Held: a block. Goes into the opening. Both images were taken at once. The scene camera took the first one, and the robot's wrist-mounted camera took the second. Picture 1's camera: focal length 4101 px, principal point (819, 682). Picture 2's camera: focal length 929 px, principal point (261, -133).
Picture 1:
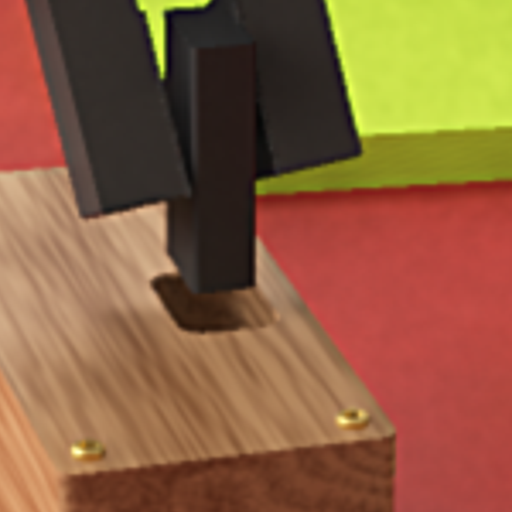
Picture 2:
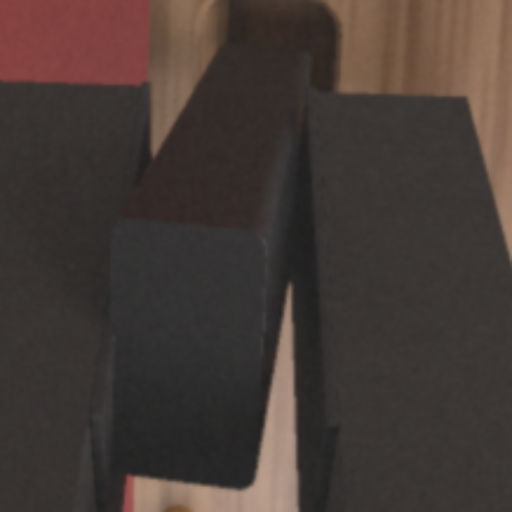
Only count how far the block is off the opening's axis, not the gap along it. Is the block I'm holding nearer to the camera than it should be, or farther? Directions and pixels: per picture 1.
It's farther than it should be.

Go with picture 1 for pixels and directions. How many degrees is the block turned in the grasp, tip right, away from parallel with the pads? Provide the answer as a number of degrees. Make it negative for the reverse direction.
-8

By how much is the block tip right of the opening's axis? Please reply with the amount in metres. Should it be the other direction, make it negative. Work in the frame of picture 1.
-0.0005

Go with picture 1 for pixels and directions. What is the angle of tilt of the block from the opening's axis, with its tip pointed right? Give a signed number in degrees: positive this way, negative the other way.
0
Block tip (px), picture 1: (210, 269)
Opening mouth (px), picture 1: (214, 299)
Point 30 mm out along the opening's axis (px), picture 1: (212, 115)
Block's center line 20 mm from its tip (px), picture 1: (209, 146)
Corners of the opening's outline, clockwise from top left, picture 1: (148, 276), (241, 266), (281, 323), (185, 334)
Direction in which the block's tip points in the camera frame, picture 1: [-0.07, 0.87, 0.49]
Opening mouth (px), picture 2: (264, 97)
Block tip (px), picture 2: (260, 125)
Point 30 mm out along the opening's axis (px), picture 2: (219, 229)
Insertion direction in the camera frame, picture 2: [0.12, -0.09, 0.99]
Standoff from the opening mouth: 0.0044 m
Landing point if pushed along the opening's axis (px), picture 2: (265, 110)
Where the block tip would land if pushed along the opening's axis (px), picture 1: (210, 296)

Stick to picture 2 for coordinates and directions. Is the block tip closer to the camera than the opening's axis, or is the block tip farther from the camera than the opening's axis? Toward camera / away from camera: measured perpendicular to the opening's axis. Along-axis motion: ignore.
Farther

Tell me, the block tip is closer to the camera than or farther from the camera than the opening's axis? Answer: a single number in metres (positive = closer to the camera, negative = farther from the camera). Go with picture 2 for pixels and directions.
-0.0014

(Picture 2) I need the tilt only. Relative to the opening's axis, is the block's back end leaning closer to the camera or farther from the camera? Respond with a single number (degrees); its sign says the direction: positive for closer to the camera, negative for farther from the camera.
0
